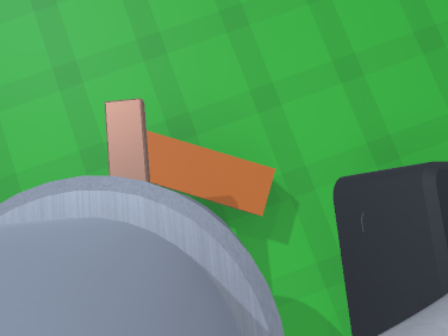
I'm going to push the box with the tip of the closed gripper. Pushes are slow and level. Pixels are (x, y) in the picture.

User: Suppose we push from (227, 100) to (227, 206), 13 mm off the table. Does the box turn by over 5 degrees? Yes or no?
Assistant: Yes

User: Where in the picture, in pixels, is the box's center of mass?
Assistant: (202, 174)
